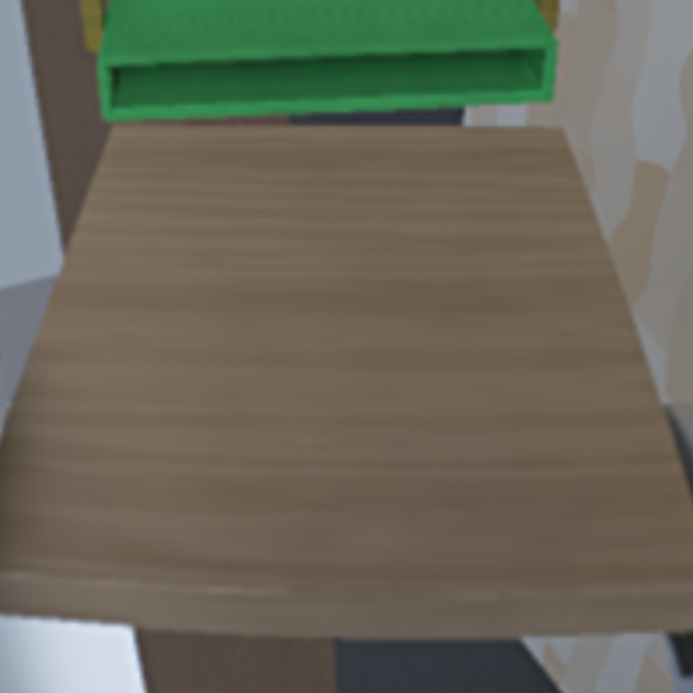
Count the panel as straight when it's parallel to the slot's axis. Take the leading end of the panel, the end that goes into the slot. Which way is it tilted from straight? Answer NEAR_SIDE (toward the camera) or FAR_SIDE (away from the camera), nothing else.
FAR_SIDE
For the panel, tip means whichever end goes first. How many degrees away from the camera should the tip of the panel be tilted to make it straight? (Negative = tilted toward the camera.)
-3°
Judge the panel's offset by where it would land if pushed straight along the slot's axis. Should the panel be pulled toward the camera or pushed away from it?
pulled
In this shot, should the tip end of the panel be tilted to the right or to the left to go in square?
It should be tilted to the left.
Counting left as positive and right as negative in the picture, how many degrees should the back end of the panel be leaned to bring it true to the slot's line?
-5°
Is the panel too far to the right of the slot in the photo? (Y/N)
N
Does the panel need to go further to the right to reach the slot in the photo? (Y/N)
Y
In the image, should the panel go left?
No
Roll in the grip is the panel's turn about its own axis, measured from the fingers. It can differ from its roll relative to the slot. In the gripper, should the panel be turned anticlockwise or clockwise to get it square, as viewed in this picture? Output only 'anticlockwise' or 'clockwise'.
clockwise
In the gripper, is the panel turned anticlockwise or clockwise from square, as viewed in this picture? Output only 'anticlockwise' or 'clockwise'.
anticlockwise
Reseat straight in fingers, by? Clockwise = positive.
+9°
